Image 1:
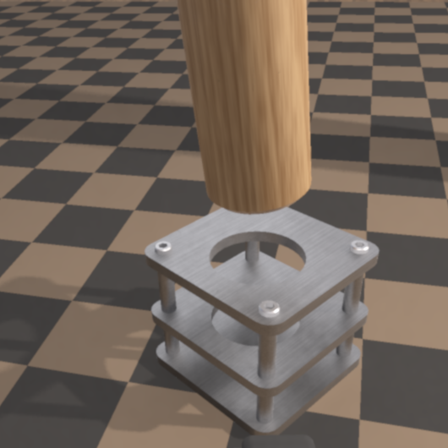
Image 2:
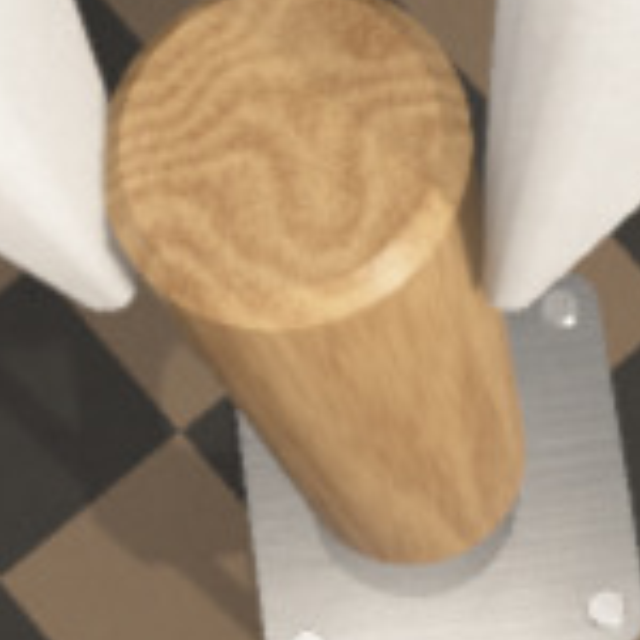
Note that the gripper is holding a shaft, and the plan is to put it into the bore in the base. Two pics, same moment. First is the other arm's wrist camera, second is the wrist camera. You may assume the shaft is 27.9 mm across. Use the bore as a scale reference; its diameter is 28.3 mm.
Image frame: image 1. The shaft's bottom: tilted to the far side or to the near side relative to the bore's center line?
far side
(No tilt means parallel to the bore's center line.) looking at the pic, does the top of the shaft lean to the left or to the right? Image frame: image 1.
left
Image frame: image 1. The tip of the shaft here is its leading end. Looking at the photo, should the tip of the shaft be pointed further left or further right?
It should be pointed further left.
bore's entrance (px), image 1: (257, 256)
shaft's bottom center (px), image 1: (258, 190)
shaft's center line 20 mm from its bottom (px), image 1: (252, 120)
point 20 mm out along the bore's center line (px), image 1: (258, 194)
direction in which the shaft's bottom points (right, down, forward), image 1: [0.15, 0.77, 0.62]
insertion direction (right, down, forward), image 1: [0.04, 0.80, 0.60]
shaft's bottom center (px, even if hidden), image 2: (413, 457)
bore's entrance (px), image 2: (413, 494)
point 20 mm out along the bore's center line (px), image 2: (413, 460)
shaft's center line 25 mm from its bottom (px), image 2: (387, 397)
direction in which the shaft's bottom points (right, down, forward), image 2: [0.11, 0.17, 0.98]
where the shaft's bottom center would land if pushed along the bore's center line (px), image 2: (413, 493)
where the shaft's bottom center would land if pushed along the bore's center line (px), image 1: (257, 256)
